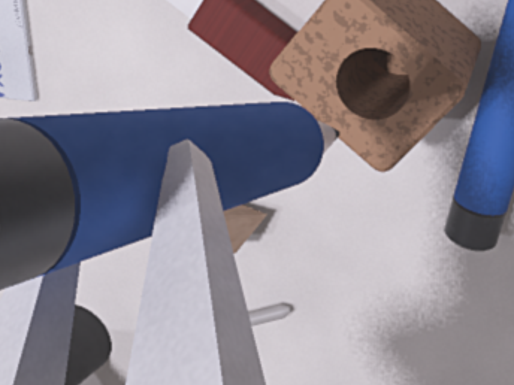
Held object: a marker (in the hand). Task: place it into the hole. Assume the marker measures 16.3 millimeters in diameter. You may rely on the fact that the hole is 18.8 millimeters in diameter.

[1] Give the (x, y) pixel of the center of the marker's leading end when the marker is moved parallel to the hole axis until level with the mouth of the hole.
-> (358, 103)
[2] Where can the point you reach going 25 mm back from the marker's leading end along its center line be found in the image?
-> (302, 140)
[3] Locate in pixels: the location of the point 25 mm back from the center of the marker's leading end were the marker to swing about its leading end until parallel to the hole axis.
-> (306, 176)
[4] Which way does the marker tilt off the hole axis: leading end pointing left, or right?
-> right
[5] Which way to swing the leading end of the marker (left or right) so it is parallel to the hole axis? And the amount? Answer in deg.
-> 3° left
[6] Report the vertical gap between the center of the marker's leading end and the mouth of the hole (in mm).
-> 22.0
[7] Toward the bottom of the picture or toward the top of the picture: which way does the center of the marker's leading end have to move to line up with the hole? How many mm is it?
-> 5.3 mm up
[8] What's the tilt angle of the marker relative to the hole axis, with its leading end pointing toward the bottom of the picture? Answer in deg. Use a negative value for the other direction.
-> 17
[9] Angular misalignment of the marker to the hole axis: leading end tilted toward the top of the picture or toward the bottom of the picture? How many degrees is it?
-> 17° down
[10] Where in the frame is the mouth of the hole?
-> (372, 84)
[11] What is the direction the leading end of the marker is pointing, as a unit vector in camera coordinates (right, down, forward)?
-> [0.32, -0.06, 0.95]
